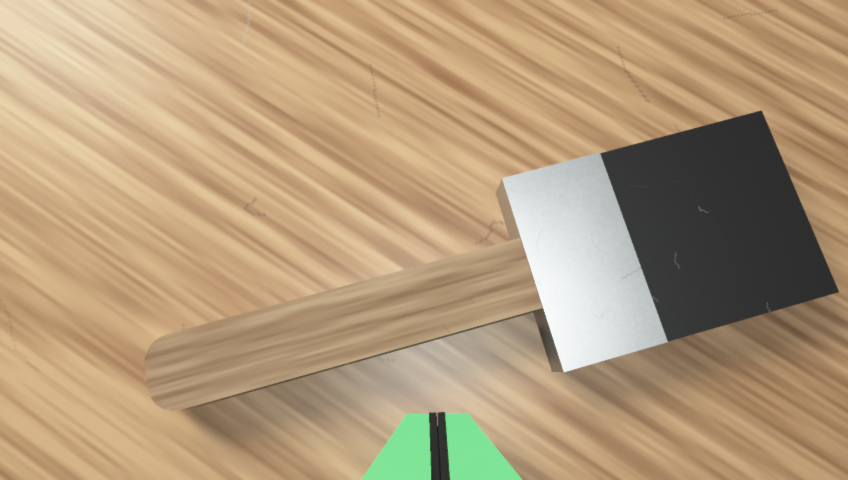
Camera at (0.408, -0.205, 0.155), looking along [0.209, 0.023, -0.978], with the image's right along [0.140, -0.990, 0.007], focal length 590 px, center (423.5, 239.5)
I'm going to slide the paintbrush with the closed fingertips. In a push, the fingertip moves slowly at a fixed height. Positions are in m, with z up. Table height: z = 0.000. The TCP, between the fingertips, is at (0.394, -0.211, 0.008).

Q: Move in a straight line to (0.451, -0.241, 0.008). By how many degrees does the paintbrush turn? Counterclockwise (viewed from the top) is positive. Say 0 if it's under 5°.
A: 0

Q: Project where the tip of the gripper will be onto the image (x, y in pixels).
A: (583, 214)

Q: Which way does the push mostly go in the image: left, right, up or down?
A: up

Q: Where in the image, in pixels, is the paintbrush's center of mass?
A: (545, 271)
